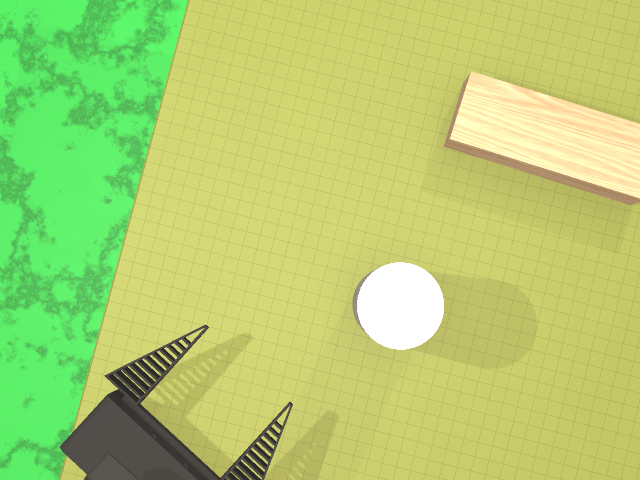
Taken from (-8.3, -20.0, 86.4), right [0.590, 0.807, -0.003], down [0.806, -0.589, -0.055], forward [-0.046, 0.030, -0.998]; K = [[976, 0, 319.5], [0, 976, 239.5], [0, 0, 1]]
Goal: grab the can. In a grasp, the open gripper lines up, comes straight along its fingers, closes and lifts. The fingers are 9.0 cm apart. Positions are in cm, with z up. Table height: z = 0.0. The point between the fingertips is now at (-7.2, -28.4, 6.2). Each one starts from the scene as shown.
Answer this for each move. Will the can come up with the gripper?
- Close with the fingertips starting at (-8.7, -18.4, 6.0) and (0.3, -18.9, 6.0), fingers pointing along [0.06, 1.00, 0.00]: No.
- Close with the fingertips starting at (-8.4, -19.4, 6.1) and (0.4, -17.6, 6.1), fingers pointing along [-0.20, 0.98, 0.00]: No.
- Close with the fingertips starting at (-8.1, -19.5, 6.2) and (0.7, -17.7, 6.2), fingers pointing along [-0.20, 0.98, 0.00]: No.
